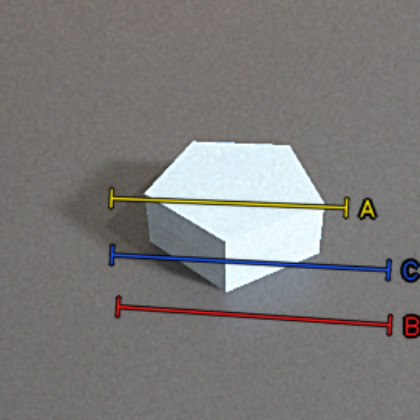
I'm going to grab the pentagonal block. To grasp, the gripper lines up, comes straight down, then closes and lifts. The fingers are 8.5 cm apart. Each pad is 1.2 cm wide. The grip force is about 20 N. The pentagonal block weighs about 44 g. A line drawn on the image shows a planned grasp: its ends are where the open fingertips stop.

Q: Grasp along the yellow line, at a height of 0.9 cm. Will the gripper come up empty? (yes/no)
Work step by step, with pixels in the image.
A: Open fingertips: (111, 198) and (346, 207)
Way in: clear.
The fingers overlap it by 1.2 cm from their tips.
Width at the pads: 5.4 cm
Once gripped, the pads press on it about 20° from head-on.
Weight: about 44 g
Center of mass: (234, 206), 0.3 cm horizontally from the middle of where it's gripped
The pads can hold that.
Answer: no
